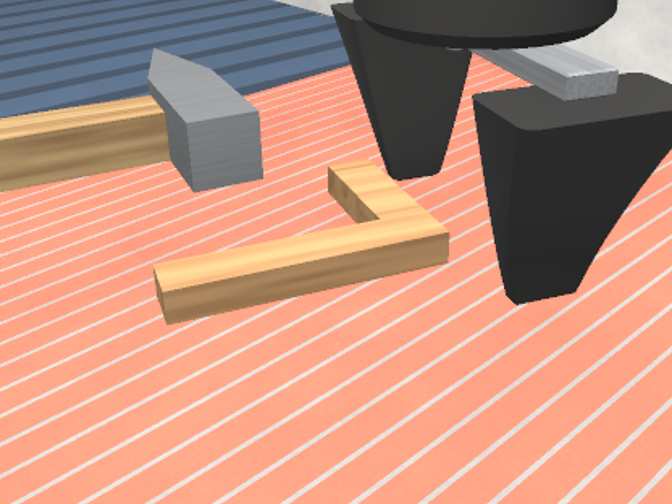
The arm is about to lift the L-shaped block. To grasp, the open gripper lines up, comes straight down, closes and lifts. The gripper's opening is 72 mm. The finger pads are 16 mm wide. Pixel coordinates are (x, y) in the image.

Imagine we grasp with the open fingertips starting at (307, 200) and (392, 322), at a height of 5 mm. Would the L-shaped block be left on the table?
No.
